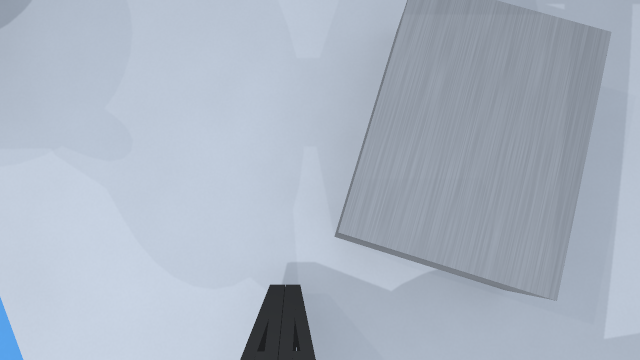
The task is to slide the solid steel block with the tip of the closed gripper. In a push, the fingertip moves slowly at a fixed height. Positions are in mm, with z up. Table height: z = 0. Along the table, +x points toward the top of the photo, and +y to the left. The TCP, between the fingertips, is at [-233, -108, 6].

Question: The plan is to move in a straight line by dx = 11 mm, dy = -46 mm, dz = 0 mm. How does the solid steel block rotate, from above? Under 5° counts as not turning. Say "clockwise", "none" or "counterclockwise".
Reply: counterclockwise

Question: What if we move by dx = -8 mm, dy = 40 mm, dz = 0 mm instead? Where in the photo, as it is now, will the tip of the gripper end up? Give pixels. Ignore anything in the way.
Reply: [145, 324]
